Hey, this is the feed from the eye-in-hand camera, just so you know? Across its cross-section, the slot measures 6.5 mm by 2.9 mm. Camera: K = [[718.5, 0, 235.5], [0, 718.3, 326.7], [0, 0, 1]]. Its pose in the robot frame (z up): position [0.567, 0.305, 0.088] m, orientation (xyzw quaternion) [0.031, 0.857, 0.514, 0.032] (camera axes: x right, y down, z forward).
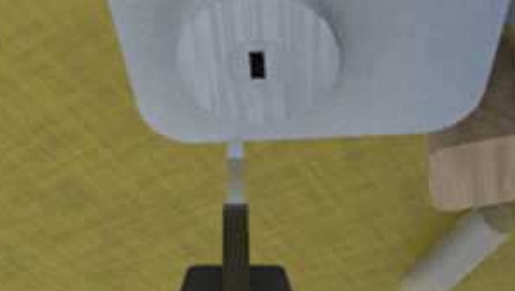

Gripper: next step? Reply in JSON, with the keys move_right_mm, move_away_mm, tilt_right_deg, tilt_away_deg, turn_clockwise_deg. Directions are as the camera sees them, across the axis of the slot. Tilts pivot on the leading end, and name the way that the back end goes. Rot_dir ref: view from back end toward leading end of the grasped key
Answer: {"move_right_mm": 3.5, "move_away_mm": 2.6, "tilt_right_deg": -1, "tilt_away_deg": 4, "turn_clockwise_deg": -5}
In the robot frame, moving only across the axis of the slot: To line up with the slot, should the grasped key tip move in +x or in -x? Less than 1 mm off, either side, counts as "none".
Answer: -x
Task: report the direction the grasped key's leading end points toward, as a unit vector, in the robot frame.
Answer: [0.03, 0.07, -1.00]
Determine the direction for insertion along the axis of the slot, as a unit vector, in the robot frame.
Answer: [0.00, 0.00, -1.00]
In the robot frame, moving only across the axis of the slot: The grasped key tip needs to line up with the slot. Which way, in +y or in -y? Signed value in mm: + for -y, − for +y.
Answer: -2.9
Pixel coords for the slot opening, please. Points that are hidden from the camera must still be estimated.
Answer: (257, 65)
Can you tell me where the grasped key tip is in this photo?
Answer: (235, 140)
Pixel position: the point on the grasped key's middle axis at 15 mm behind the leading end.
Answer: (235, 208)
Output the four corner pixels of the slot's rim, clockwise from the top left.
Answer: (248, 51), (264, 50), (266, 78), (250, 79)
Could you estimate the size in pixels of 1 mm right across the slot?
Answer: 5.5
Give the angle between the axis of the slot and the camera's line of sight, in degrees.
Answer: 42
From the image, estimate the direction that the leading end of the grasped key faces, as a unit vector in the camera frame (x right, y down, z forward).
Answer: [0.00, -0.84, 0.53]
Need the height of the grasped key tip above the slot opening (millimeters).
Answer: 20.4
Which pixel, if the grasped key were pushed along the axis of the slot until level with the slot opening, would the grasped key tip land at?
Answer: (237, 53)
